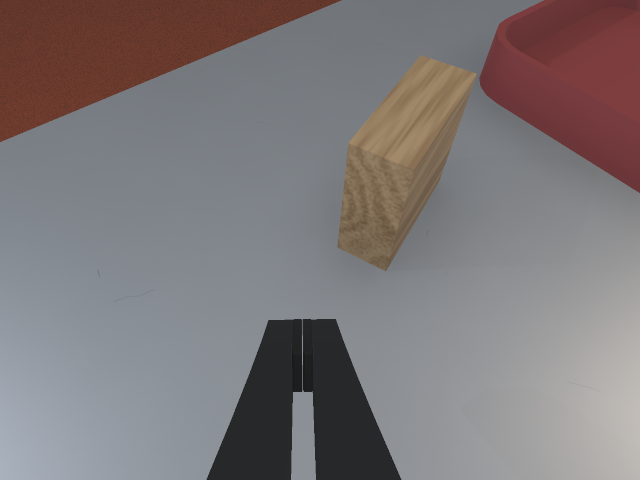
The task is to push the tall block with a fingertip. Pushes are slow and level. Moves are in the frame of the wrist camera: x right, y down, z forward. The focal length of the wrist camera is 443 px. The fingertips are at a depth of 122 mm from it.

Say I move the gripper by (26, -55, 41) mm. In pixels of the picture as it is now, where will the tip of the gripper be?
(376, 162)

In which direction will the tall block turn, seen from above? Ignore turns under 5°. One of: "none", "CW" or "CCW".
none
